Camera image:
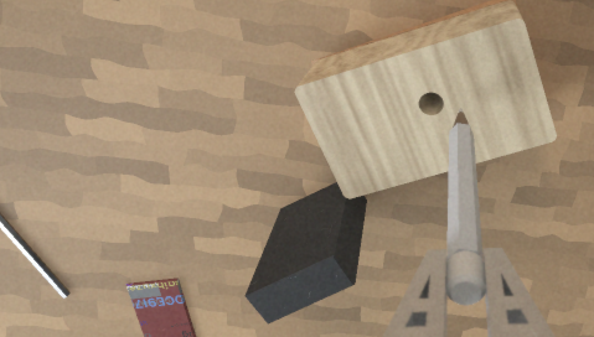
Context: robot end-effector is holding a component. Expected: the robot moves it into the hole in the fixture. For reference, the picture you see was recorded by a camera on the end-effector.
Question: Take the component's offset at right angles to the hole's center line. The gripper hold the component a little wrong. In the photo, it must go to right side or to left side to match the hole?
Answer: Left side
